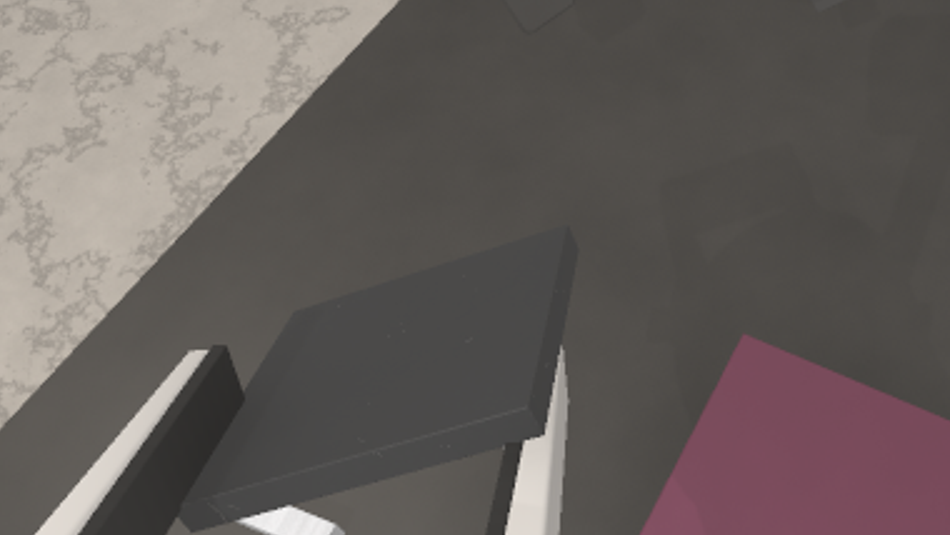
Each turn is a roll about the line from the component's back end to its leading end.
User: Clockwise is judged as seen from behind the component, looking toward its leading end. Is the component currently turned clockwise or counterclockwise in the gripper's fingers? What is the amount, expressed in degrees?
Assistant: 18° counterclockwise

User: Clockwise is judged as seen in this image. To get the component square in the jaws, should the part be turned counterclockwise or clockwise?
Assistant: Clockwise
